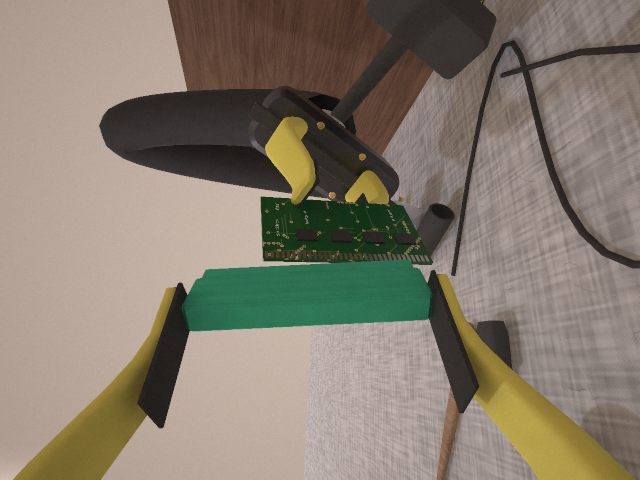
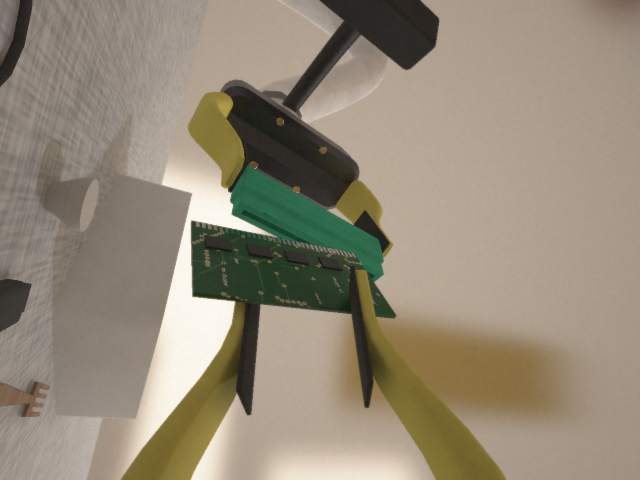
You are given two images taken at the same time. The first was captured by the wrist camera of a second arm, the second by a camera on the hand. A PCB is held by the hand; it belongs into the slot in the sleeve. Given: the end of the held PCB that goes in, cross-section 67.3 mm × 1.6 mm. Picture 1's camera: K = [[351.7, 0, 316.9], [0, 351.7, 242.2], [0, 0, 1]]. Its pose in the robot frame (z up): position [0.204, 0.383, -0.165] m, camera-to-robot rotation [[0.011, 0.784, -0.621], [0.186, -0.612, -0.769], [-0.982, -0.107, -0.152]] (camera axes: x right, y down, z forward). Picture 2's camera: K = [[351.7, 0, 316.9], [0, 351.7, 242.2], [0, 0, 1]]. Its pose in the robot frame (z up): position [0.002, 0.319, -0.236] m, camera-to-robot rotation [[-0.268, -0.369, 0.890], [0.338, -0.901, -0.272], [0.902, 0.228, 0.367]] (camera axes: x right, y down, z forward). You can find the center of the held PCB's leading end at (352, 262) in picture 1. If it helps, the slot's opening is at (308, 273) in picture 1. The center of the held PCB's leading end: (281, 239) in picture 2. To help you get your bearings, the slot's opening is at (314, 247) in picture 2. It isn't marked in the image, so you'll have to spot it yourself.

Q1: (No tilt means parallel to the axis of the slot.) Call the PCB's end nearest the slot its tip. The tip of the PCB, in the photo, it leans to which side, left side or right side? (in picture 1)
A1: right
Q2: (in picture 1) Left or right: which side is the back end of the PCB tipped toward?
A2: Left
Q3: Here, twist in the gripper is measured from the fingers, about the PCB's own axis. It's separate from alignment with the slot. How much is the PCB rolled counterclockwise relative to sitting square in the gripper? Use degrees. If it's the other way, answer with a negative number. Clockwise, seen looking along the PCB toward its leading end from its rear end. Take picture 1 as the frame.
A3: -26
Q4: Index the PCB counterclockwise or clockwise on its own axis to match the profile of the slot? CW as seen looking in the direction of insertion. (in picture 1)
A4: clockwise
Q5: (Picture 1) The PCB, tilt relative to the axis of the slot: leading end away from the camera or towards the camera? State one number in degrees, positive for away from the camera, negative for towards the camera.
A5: 16
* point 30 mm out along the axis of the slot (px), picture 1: (308, 237)
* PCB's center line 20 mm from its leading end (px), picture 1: (342, 228)
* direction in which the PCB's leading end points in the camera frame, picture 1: [0.14, 0.67, -0.72]
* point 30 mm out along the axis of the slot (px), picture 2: (318, 306)
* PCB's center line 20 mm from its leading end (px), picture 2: (293, 271)
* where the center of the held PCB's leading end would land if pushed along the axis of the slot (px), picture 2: (281, 230)
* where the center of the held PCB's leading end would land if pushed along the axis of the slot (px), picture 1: (354, 269)
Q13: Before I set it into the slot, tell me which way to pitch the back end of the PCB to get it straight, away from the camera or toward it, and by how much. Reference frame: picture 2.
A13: Away from the camera by 10°
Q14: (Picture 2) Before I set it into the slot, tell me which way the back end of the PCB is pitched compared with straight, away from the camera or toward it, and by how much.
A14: Toward the camera by 10°
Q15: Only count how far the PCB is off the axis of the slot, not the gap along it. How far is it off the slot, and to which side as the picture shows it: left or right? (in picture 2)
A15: 13.4 mm to the left
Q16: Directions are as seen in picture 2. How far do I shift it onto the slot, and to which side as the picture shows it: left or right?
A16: 13.4 mm to the right
